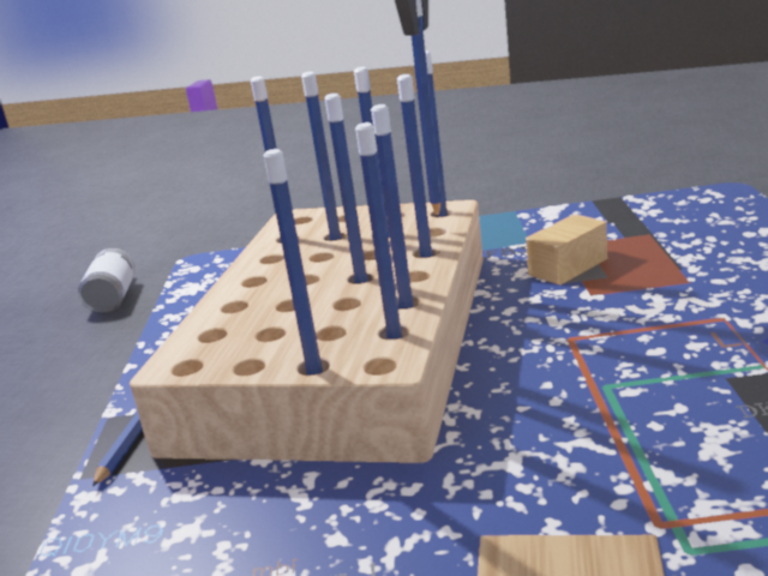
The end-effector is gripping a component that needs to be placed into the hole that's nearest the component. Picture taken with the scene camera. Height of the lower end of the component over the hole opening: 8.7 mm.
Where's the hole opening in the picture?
[434, 231]
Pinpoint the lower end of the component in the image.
[437, 218]
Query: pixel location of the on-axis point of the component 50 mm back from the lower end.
[428, 134]
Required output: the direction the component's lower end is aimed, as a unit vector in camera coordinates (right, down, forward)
[0.12, 0.90, 0.41]
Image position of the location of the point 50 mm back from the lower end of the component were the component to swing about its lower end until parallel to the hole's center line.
[427, 134]
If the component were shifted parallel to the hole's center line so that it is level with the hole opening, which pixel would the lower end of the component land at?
[438, 232]
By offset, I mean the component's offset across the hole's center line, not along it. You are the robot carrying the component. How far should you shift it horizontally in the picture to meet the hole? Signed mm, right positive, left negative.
-2.6 mm
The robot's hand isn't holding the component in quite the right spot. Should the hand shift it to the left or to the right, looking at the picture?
It should shift it to the left.
